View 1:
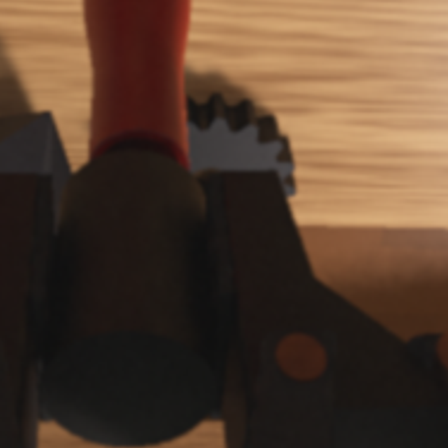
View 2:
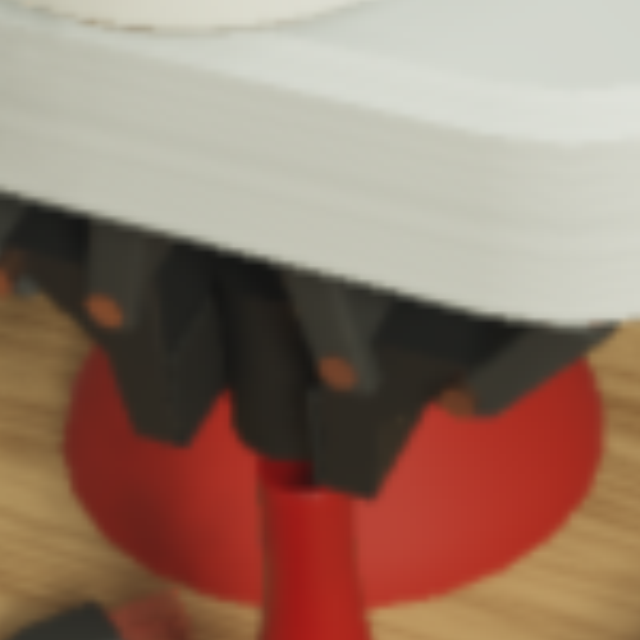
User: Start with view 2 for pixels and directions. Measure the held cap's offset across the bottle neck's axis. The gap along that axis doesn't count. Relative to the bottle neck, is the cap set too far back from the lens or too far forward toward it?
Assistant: Too far back from the lens, 1 mm.
